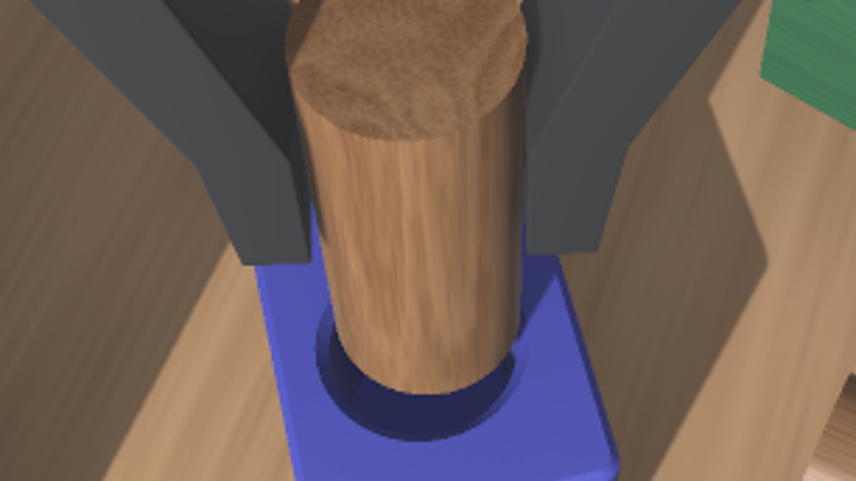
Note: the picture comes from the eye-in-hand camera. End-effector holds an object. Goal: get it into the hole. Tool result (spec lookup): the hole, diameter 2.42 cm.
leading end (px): (427, 309)
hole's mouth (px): (421, 342)
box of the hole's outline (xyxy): [327, 260, 516, 429]
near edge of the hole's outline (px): (434, 428)
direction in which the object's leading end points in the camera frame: [0.05, 0.51, 0.86]
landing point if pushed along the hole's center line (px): (428, 315)
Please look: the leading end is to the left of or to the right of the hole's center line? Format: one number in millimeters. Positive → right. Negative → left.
+1.4
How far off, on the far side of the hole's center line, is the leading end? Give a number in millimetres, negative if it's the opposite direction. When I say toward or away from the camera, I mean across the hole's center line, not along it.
+3.7
